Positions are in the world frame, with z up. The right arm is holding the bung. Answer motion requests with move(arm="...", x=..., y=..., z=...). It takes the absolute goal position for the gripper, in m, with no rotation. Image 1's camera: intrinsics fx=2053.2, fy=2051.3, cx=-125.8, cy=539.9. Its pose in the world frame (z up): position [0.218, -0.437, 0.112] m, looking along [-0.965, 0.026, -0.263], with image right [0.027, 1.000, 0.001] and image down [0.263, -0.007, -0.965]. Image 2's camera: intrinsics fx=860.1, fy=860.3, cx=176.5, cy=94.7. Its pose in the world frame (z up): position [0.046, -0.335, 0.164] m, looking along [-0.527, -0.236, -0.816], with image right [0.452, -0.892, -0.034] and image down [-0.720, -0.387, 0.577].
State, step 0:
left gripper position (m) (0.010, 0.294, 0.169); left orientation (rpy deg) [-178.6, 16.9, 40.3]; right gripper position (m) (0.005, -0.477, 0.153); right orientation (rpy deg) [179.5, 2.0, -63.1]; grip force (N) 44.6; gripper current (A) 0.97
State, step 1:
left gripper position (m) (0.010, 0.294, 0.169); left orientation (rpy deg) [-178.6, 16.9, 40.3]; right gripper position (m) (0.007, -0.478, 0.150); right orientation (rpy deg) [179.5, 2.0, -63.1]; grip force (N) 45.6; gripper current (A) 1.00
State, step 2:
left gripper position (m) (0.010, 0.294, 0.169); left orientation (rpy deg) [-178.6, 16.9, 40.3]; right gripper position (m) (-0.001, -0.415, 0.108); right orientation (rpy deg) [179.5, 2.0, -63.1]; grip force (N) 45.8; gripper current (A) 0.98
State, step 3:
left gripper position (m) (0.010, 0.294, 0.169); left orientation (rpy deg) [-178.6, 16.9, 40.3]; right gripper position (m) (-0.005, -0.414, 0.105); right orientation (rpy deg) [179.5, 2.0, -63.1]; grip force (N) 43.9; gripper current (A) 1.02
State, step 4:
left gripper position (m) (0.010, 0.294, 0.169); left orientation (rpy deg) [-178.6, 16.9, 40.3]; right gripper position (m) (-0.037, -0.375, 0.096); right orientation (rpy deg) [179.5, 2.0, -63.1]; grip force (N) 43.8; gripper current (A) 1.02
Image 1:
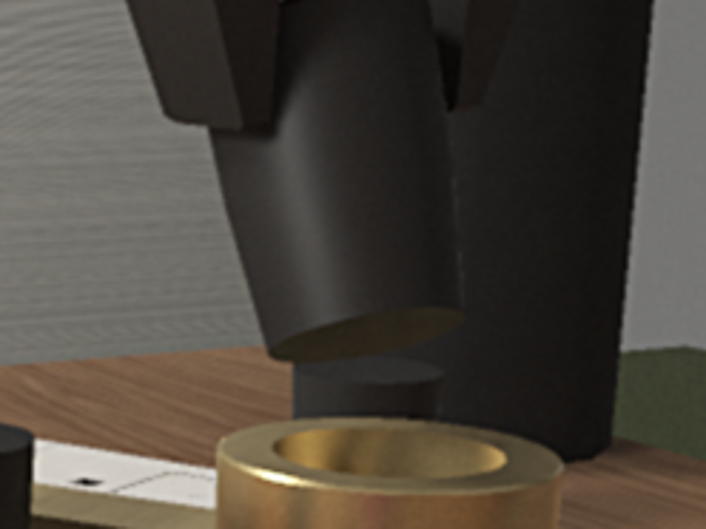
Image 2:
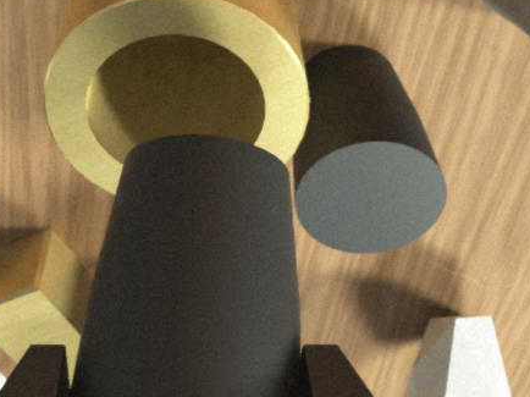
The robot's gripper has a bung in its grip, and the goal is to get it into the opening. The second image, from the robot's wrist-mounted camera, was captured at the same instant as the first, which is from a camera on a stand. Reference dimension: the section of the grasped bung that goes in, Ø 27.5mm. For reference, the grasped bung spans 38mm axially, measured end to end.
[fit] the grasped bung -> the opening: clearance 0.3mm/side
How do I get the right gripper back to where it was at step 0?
move(arm="right", x=0.005, y=-0.477, z=0.153)
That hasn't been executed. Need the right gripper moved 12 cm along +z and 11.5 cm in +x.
move(arm="right", x=0.078, y=-0.375, z=0.216)
